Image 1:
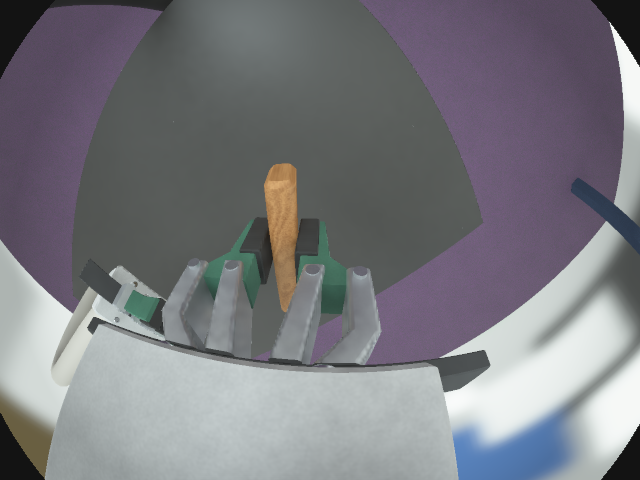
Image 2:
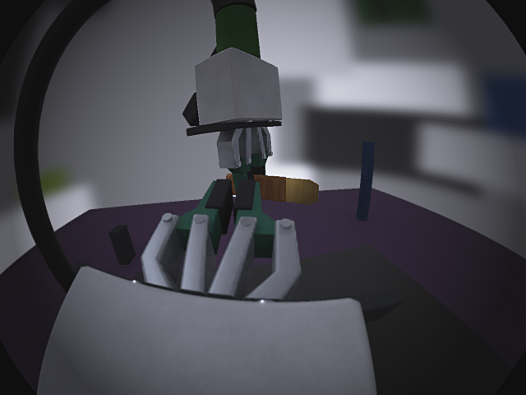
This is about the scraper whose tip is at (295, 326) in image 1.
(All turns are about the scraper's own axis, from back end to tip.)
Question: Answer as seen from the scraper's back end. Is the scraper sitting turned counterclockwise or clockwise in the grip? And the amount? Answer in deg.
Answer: 6° counterclockwise
